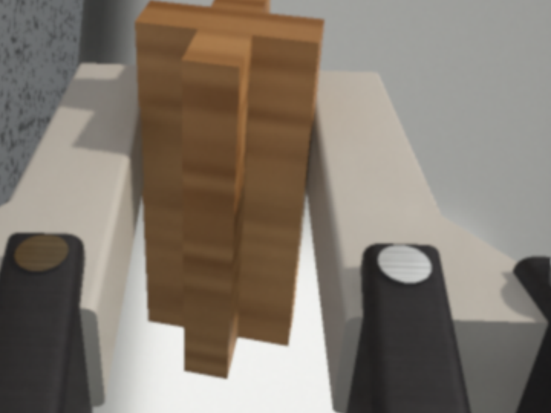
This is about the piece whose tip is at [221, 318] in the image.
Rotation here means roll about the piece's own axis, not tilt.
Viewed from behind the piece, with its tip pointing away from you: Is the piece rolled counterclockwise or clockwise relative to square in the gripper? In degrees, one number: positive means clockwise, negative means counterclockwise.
11
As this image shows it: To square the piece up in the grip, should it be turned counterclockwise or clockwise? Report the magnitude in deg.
Counterclockwise, 11°
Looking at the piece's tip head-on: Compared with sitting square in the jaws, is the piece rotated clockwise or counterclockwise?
Counterclockwise
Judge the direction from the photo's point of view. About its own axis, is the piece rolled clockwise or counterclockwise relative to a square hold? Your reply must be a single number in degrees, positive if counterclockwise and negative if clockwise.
-11
